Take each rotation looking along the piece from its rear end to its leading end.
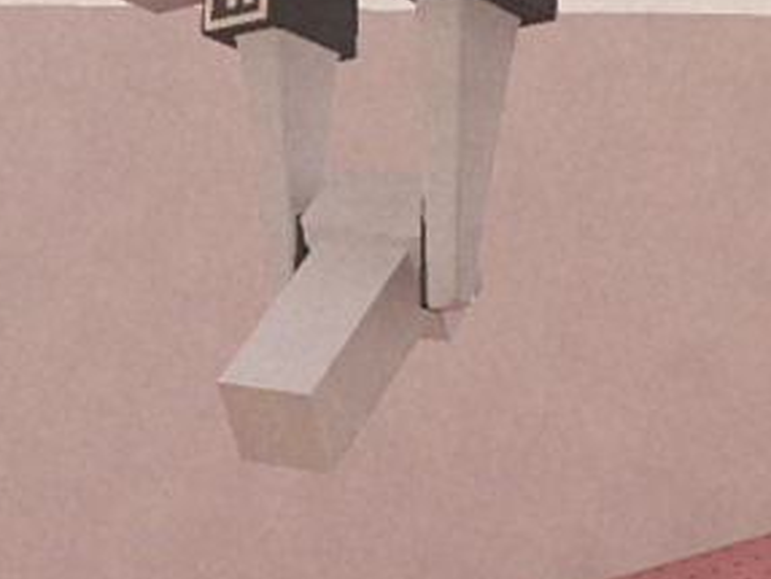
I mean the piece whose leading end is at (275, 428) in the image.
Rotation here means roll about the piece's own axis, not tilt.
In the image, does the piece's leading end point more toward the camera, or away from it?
toward
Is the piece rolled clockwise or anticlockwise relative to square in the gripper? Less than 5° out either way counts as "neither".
anticlockwise
